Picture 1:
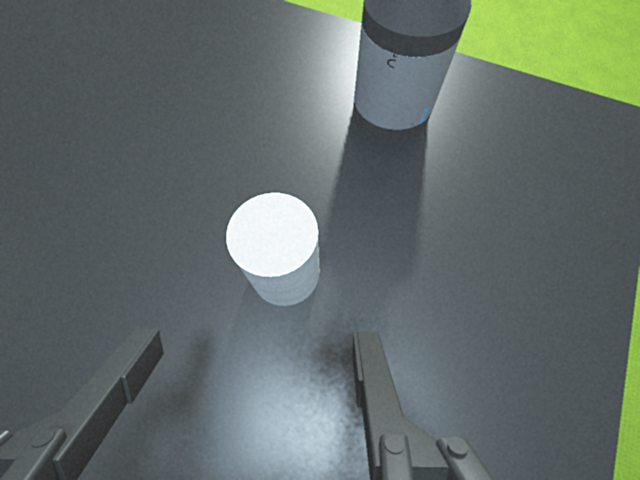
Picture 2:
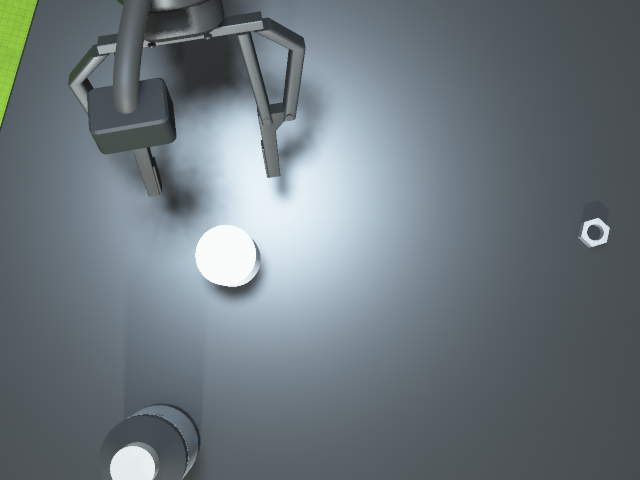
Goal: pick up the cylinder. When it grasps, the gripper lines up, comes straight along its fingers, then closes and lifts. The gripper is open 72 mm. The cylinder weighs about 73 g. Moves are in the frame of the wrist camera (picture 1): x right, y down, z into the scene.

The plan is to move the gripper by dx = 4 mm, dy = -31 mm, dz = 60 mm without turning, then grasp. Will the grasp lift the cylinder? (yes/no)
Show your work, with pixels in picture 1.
Open fingertips: (217, 253) and (349, 254)
Their height above the table: 28 mm
Way in: clear.
The fingers overlap it by 37 mm from their tips.
Width at the pads: 41 mm
Once gripped, the pads press on it head-on.
Weight: about 73 g
Center of mass: (279, 255)
The pads can hold that.
Answer: yes
